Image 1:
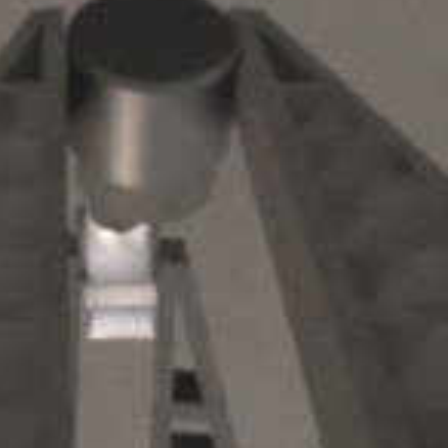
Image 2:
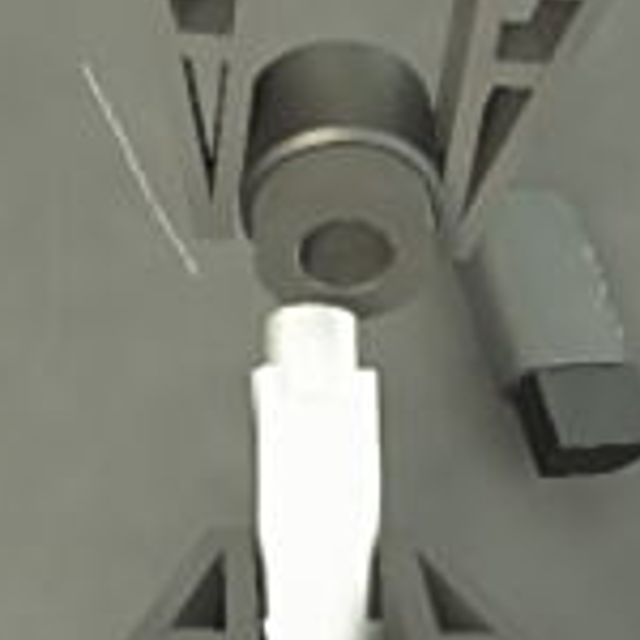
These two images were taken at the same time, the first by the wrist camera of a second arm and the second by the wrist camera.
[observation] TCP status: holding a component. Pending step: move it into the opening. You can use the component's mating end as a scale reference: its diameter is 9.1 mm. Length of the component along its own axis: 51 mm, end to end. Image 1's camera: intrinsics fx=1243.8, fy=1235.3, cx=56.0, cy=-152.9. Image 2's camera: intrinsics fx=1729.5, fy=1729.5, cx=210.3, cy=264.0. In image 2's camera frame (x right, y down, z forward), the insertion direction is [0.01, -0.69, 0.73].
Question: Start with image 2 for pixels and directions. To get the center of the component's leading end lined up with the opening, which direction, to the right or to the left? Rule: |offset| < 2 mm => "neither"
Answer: right

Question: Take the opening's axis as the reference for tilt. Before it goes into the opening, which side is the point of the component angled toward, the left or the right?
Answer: It's angled toward the right.

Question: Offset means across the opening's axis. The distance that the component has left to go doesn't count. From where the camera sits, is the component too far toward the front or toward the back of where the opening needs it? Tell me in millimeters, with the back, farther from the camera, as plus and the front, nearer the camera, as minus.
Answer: +1.1 mm

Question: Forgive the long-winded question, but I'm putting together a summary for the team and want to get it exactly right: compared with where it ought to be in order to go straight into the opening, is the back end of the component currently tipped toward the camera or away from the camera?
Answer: Away

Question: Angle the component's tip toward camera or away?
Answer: away
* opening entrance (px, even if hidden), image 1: [145, 172]
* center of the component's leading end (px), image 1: [117, 203]
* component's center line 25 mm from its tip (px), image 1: [119, 259]
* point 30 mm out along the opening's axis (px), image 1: [138, 323]
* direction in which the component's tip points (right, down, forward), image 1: [-0.05, -0.58, -0.81]
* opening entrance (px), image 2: [344, 257]
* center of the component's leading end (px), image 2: [311, 320]
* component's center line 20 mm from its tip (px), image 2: [314, 515]
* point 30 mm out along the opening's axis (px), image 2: [360, 483]
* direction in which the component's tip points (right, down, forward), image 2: [0.00, -0.93, 0.37]
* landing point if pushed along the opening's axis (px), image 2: [308, 267]
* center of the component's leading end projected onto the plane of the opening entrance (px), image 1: [118, 162]
